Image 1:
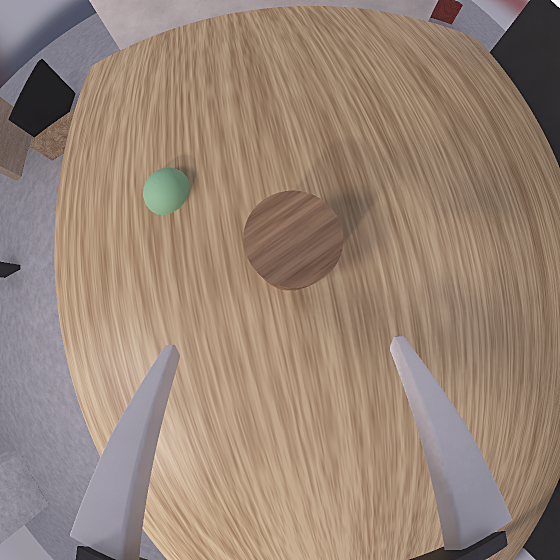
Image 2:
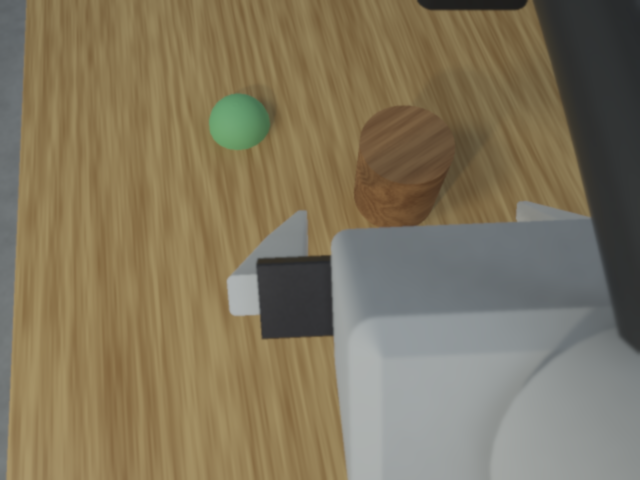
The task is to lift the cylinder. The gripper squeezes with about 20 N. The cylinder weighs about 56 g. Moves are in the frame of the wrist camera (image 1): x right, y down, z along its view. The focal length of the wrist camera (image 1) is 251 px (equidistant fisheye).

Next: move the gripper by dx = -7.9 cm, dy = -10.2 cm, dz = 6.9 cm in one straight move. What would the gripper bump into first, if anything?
The cylinder

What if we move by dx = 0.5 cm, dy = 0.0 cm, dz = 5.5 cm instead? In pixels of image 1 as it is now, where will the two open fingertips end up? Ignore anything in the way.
(219, 327) and (362, 321)

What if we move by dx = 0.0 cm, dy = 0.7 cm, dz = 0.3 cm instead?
(181, 362) and (387, 354)

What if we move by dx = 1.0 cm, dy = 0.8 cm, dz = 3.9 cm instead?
(221, 346) and (378, 338)

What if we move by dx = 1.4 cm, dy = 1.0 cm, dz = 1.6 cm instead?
(219, 362) and (402, 351)

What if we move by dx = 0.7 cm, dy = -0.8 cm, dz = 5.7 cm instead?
(222, 315) and (364, 309)

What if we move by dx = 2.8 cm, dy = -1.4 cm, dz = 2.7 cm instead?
(248, 311) and (416, 302)

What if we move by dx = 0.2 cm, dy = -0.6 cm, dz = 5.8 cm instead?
(215, 316) and (357, 311)
